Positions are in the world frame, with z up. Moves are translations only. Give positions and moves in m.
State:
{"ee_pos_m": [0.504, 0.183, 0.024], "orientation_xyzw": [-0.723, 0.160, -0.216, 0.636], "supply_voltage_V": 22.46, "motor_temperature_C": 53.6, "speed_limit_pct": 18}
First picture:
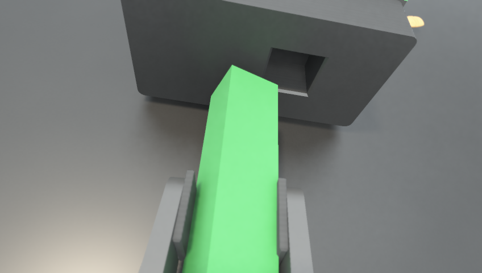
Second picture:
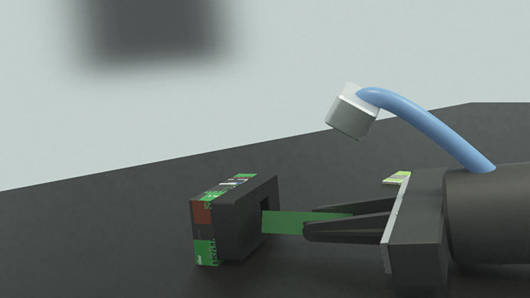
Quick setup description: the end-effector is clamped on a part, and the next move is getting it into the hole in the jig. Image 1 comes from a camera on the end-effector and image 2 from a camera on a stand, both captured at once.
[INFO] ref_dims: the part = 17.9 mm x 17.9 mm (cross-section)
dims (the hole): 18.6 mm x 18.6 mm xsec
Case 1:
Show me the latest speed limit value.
18%

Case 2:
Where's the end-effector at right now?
[0.504, 0.183, 0.024]
